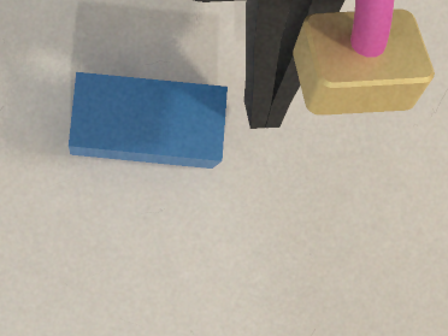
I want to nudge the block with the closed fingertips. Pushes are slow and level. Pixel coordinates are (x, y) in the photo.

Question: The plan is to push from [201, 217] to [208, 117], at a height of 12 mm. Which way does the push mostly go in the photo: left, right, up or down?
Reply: up

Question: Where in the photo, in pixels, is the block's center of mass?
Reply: [146, 121]

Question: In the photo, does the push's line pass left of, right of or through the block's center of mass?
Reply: Right of it

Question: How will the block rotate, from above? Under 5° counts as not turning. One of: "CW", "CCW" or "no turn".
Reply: CCW
